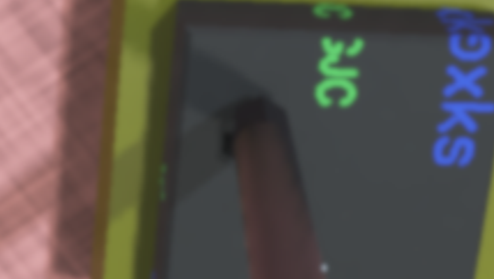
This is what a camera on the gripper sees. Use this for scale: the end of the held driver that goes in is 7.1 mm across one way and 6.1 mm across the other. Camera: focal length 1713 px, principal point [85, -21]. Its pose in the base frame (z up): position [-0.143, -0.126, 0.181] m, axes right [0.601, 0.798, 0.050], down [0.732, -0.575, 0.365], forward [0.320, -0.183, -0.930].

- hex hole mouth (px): [251, 142]
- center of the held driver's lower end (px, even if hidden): [259, 121]
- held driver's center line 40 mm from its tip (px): [284, 258]
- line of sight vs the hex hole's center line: 28°
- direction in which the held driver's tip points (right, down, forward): [0.04, -0.26, 0.97]
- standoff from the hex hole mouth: 3.2 mm
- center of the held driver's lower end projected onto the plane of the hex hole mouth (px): [255, 109]
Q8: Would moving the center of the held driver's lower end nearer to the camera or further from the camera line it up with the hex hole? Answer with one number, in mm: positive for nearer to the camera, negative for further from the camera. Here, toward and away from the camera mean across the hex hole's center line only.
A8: -4.1
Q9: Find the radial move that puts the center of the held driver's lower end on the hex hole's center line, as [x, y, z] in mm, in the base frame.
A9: [3.3, -3.0, 0.0]
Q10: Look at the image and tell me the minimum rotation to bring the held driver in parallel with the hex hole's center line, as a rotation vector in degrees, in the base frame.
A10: [0, 8, 0]
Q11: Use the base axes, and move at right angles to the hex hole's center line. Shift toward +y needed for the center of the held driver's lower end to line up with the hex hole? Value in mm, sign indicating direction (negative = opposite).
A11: -3.0
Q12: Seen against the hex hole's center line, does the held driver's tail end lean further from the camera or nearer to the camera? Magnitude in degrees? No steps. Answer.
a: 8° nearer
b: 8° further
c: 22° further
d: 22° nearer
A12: a
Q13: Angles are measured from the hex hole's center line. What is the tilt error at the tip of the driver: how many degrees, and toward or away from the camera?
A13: 8° away from the camera
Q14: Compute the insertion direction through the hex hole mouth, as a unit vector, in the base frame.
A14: [0.00, 0.00, -1.00]
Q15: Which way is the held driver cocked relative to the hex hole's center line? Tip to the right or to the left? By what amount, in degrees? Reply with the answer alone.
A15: right, 3°
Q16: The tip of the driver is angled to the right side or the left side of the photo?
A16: It is angled to the right side.
